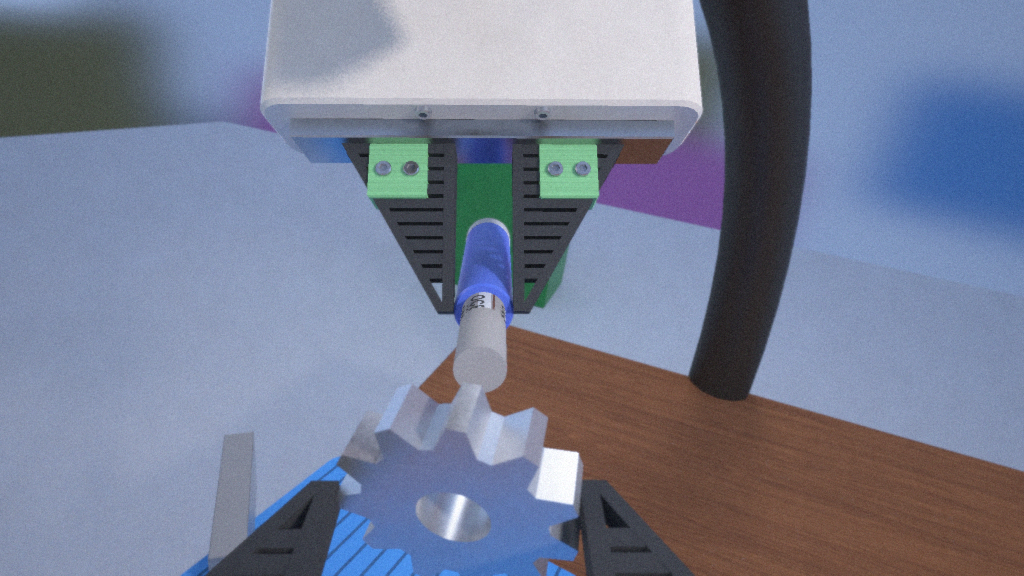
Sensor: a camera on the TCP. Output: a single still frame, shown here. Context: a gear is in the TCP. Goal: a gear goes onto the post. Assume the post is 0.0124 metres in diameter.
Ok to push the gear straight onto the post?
Not yet. Tilt the gear's tail end 11 deg right and 11 deg towards the camera, pivoting on its leading end. Move the gear 1.0 mm right and 1.3 mm towards the camera. Then guide it straight on.
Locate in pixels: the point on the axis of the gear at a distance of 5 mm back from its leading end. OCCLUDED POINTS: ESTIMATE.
(460, 493)
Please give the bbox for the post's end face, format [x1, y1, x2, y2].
[453, 346, 506, 392]
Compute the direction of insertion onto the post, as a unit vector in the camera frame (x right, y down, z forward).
[-0.02, -0.38, 0.93]
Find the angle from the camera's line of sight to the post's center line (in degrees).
31 deg
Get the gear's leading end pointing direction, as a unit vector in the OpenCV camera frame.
[0.19, -0.53, 0.83]
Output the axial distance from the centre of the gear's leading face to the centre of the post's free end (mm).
31.9 mm
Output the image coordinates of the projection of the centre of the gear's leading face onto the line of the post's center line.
(474, 464)
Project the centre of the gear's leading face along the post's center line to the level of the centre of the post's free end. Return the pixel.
(475, 374)
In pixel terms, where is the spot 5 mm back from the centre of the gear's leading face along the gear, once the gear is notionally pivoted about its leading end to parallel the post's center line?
(466, 490)
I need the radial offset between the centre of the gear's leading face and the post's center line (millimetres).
1.6 mm
